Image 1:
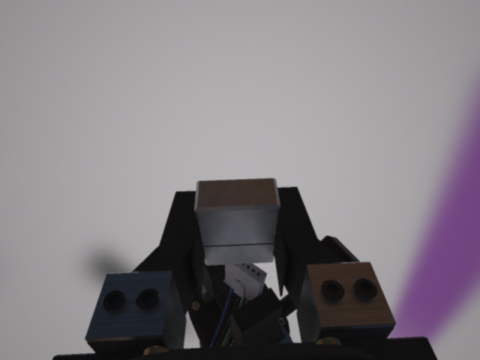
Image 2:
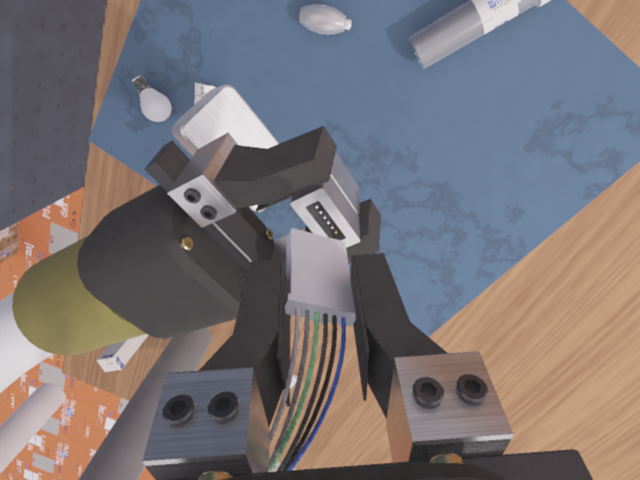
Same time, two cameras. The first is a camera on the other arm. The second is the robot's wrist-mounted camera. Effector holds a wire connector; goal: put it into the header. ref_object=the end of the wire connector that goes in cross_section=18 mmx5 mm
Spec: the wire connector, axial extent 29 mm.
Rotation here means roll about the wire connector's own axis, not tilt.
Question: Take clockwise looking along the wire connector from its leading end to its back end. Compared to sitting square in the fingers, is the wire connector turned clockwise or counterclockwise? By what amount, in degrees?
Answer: 23° counterclockwise
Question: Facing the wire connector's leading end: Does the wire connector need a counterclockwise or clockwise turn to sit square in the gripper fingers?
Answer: clockwise
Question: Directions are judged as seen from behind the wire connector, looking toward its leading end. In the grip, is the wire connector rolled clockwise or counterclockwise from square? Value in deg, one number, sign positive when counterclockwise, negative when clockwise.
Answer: -23
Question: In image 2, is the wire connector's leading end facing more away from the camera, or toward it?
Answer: away
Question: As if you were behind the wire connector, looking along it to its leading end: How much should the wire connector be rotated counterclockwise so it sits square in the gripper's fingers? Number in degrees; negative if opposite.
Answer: 23
